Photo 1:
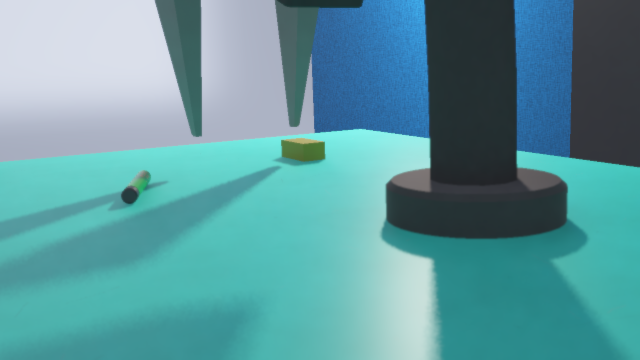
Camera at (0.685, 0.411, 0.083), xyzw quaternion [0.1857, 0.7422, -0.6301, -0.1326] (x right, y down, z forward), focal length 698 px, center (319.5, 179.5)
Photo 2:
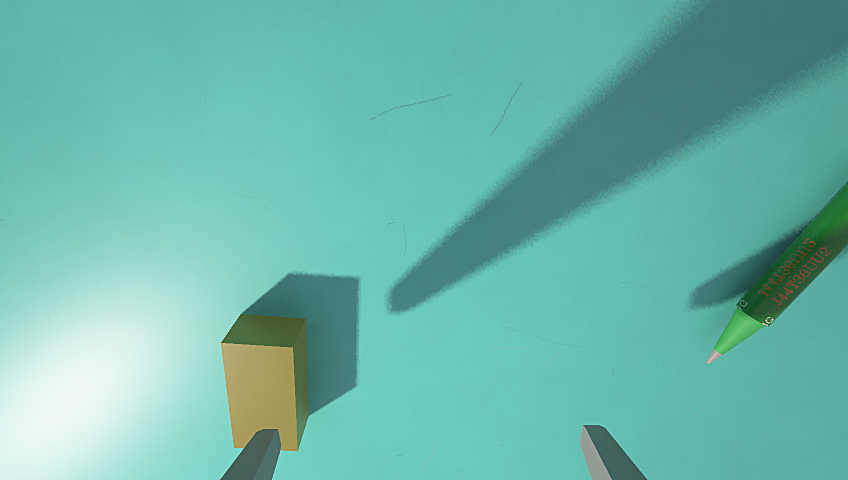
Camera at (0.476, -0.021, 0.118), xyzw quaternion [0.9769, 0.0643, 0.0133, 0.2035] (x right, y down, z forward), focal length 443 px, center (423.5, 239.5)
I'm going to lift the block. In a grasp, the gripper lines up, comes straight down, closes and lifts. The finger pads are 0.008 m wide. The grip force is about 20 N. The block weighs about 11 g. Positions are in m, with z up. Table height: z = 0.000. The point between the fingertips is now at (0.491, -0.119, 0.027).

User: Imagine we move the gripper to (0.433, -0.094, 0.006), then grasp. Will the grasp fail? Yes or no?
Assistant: Yes

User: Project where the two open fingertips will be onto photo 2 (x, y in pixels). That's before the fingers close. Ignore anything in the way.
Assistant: (104, 297) and (388, 293)

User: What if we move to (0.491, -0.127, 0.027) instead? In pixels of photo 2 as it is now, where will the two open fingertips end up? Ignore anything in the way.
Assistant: (279, 458) and (573, 455)

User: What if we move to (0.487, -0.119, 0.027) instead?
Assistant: (265, 435) and (567, 431)
